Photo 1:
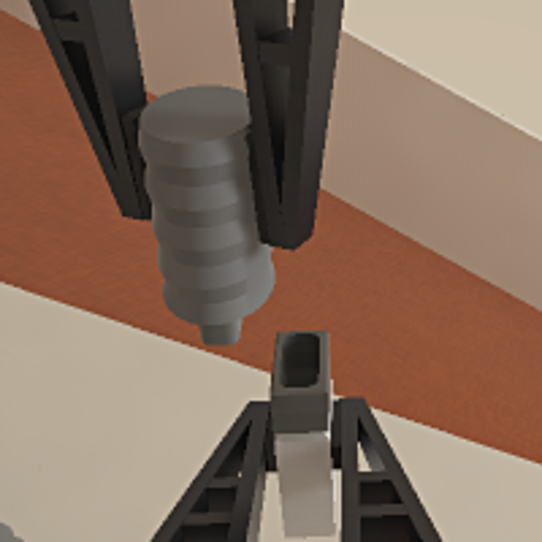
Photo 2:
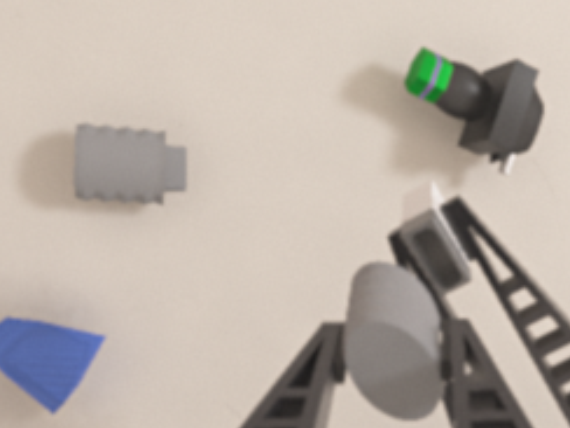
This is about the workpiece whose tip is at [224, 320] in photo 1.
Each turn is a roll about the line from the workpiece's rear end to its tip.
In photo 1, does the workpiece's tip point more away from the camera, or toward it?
Away
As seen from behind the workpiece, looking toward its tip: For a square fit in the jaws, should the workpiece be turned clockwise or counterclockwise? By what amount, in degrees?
28.3 degrees clockwise
